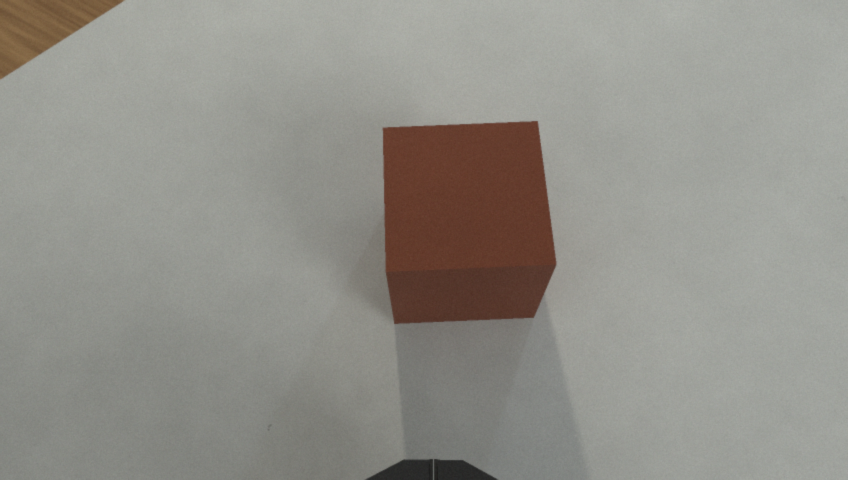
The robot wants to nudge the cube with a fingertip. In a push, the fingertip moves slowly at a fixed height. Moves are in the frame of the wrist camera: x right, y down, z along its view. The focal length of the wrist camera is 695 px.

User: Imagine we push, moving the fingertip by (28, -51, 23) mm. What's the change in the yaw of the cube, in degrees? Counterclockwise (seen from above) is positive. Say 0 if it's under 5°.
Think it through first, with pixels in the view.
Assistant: The push goes from (433, 473) to (535, 252).
In the view, it goes mostly up.
The center of mass is at (462, 227).
The push's line passes right of the center of mass.
Pushing up, right of the center of mass, turns it counterclockwise.
Answer: 24

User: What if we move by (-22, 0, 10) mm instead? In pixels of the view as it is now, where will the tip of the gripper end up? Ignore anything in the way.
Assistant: (342, 459)
